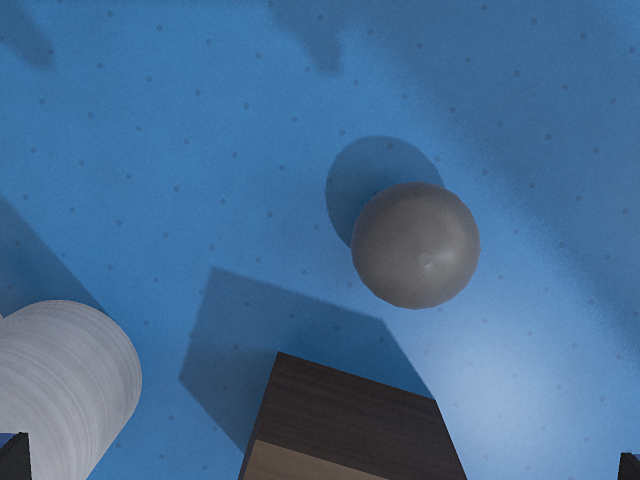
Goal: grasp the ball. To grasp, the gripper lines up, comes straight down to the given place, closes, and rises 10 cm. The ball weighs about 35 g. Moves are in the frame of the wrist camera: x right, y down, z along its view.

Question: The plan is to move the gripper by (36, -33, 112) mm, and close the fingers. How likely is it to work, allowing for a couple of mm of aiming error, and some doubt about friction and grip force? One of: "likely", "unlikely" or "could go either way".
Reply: likely

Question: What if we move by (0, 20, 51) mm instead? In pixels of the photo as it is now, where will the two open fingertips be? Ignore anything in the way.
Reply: (132, 455) and (511, 467)
